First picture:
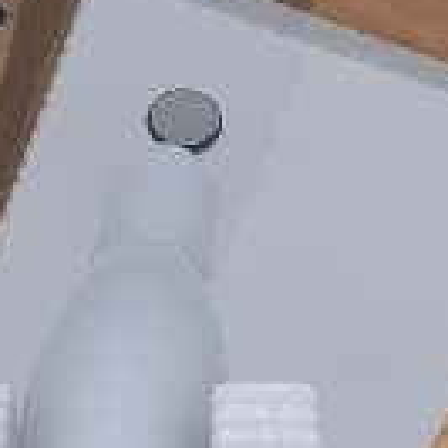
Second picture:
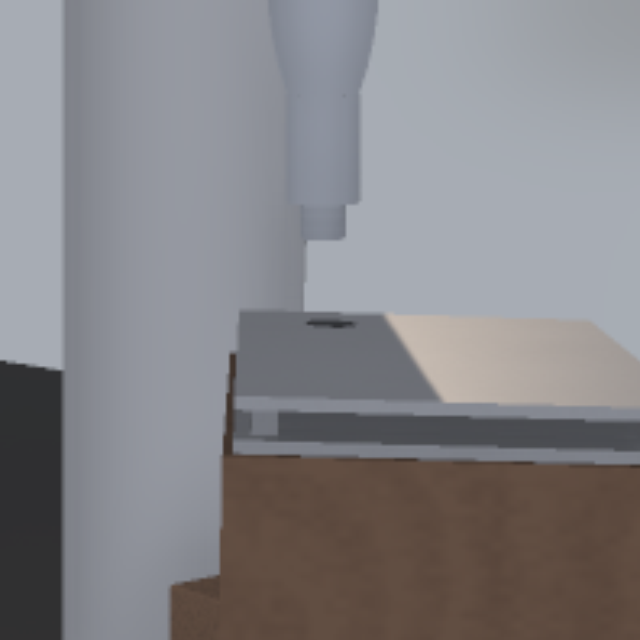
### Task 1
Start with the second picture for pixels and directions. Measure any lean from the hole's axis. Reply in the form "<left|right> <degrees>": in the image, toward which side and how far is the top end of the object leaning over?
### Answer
left 2
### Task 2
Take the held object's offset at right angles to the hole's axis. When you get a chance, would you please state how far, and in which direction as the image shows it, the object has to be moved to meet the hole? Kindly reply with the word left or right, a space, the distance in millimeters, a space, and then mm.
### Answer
right 1.6 mm
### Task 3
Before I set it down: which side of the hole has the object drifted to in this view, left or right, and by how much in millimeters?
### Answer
Left, 1.6 millimeters
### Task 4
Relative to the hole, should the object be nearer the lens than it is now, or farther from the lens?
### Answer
Nearer
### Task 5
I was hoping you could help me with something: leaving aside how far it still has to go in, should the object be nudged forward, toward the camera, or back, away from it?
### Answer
forward
